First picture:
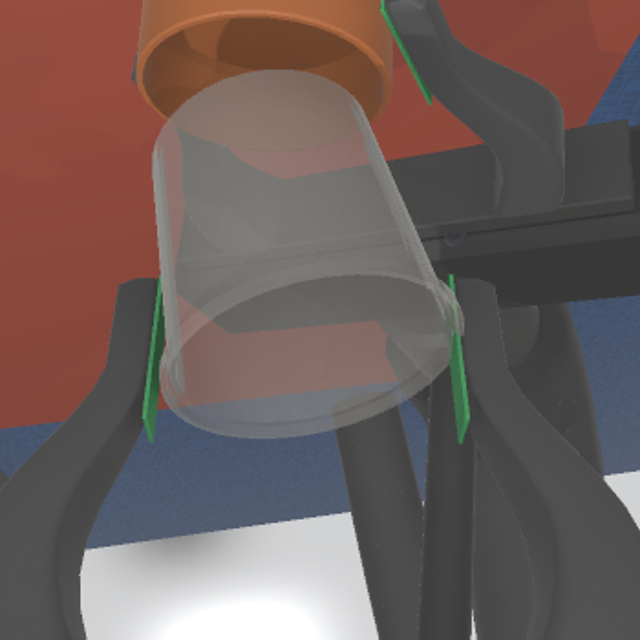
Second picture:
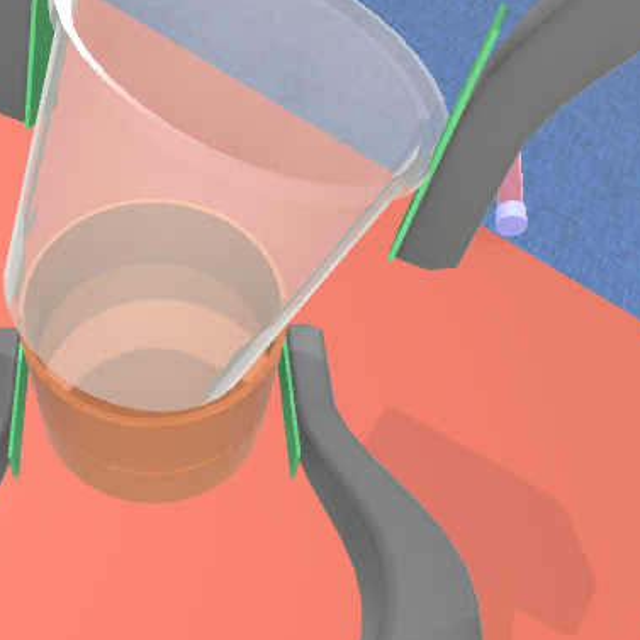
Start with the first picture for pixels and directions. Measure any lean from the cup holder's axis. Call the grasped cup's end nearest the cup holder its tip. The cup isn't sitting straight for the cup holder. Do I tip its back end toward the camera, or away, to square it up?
Away

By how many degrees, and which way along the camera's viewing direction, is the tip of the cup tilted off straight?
17° away from the camera

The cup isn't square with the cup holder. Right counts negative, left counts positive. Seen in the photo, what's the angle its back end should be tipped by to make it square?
13°

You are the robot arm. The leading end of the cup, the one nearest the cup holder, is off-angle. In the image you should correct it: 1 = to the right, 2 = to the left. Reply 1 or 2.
1

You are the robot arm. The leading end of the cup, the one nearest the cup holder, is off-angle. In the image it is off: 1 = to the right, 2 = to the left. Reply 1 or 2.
2

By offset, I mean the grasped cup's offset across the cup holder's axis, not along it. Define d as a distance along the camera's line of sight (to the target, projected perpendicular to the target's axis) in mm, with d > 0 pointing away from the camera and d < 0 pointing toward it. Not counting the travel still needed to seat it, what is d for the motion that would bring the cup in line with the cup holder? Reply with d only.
-7

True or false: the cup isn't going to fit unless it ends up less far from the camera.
True
